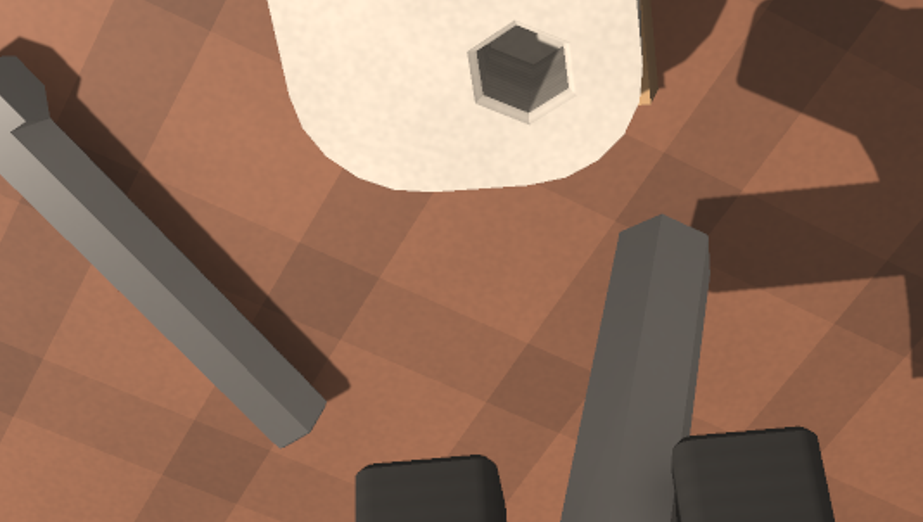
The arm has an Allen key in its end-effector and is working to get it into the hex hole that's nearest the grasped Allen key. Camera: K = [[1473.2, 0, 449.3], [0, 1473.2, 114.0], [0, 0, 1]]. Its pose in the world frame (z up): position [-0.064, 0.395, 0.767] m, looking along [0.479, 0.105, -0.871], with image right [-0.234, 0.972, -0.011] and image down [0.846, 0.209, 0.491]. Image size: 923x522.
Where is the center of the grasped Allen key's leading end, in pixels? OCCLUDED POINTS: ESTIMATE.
(665, 249)
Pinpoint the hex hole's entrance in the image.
(522, 73)
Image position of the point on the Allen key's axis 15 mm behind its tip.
(641, 394)
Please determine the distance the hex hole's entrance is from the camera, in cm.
11.8 cm
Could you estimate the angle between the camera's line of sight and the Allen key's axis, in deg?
41.0
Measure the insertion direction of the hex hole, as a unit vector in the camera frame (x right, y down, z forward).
[0.10, -0.50, 0.86]
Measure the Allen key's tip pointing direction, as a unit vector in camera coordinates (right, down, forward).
[0.22, -0.58, 0.79]
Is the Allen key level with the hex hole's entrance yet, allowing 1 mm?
no
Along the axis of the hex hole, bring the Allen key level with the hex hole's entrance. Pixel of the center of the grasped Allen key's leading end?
(661, 165)
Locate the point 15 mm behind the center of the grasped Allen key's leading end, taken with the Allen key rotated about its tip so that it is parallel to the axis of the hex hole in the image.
(672, 380)
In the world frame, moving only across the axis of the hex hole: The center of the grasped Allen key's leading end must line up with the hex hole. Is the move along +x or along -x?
-x
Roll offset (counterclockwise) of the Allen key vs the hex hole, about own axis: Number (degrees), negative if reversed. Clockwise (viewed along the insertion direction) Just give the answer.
-1.2
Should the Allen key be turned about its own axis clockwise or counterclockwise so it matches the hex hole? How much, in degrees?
1.2 deg counterclockwise
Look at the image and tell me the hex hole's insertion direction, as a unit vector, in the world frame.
[-0.03, 0.08, -1.00]
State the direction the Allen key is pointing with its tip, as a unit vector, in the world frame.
[-0.16, 0.18, -0.97]
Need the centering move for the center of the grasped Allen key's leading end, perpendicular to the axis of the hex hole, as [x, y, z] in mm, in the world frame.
[-5.1, -13.1, -0.9]
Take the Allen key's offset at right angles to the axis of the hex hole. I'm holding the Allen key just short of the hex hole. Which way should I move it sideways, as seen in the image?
Left.
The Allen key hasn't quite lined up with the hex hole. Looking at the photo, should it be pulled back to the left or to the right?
It should be pulled back to the left.
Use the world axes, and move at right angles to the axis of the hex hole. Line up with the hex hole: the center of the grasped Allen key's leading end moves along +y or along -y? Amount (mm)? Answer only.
13.1 mm -y
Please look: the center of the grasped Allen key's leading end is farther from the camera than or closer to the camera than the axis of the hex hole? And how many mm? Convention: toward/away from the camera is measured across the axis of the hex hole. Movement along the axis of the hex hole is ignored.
8.2 mm farther
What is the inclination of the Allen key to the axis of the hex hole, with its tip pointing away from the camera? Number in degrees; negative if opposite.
-5.9
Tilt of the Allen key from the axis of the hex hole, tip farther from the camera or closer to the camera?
closer
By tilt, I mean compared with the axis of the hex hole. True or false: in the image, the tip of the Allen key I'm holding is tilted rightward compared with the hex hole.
True
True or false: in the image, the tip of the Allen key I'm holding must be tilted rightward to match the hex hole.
False
